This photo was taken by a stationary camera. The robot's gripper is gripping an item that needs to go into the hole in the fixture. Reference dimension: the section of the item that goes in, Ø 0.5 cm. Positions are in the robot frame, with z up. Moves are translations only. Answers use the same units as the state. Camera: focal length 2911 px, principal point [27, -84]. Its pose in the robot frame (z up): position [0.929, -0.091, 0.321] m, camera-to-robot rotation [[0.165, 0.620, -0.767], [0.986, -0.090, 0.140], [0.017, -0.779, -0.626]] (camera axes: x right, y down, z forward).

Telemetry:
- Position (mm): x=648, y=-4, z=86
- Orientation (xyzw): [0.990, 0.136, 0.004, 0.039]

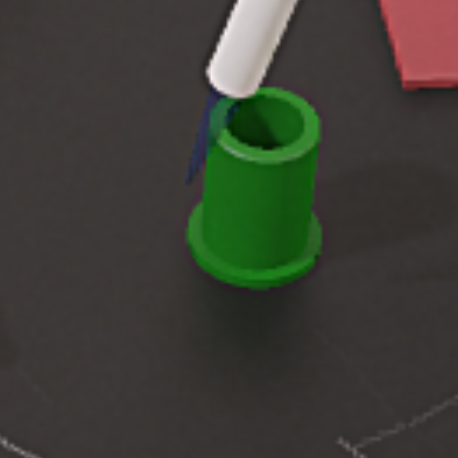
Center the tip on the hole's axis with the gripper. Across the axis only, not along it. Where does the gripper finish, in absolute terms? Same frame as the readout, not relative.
x=629, y=12, z=86
